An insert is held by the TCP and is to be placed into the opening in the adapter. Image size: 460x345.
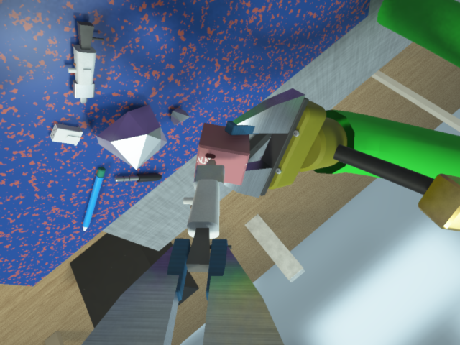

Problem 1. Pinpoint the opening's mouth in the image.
[210, 156]

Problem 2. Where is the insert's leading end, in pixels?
[211, 160]

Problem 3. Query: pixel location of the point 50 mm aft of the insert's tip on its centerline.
[203, 231]

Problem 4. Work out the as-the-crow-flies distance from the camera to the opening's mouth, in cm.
17.8 cm

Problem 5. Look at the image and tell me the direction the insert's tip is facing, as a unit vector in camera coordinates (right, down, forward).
[0.04, -0.71, 0.71]

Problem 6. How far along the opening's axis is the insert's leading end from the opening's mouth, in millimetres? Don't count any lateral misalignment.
2.4 mm

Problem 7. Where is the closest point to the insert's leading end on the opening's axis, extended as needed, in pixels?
[209, 158]

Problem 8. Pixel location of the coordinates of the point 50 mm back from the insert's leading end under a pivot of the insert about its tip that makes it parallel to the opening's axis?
[202, 220]

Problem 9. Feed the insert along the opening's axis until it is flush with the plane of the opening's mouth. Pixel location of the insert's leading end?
[212, 158]

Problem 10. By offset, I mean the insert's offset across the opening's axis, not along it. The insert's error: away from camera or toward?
Away from the camera.

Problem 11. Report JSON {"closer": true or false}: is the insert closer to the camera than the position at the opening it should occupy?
{"closer": false}

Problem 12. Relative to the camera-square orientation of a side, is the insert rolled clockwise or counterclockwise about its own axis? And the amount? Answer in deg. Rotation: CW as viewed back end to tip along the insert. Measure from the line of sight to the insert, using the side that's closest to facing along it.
Hard to tell from this view: somewhere between 5° counterclockwise and 34° counterclockwise. A closer look or another angle would help.

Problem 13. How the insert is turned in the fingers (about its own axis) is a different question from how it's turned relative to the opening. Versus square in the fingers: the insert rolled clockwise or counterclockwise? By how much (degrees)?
Unclear from this view: probably between 14° clockwise and 14° counterclockwise. A closer look or another angle would help.

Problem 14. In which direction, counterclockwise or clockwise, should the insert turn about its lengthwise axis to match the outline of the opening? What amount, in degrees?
Can't tell exactly from this view: probably between 36° clockwise and 7° clockwise. A closer look or another angle would help.

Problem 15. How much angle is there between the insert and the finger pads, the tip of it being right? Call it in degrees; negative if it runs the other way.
0

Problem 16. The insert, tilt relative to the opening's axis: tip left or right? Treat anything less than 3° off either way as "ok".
ok

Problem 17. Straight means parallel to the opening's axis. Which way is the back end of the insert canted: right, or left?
It's canted right.

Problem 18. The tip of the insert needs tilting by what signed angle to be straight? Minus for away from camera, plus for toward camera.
-9°

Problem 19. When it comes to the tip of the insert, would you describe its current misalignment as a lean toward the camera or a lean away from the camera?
Toward
